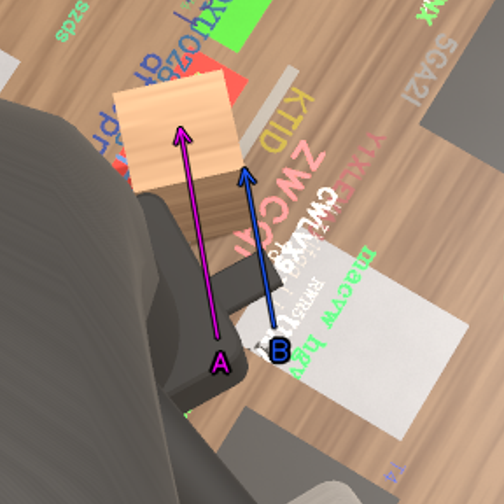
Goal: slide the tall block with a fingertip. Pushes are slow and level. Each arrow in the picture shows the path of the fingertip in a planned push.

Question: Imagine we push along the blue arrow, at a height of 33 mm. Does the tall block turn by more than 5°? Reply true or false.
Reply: true
